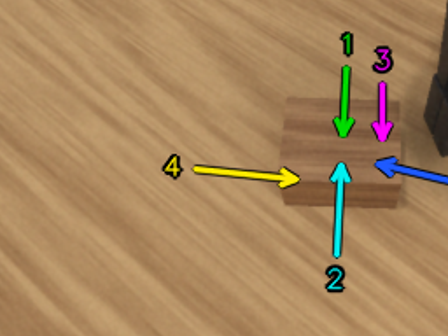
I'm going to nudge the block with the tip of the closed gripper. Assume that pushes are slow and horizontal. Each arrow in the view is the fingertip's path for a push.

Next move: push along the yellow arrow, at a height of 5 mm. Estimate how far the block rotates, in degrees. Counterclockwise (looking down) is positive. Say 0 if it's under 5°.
15
